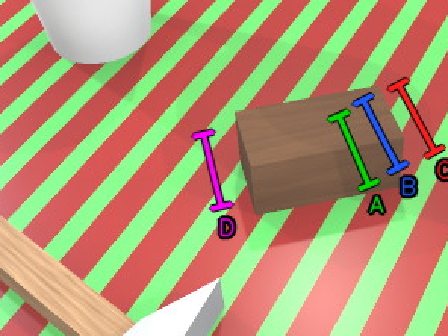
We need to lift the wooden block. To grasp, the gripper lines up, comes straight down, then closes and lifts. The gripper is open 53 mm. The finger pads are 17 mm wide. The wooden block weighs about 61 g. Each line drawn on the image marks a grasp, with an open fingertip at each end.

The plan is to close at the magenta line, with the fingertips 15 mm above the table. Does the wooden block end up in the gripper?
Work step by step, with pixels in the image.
Open fingertips: (203, 134) and (221, 206)
Way in: clear.
Between the pads: nothing. They close 8 mm to the side of it.
Answer: No
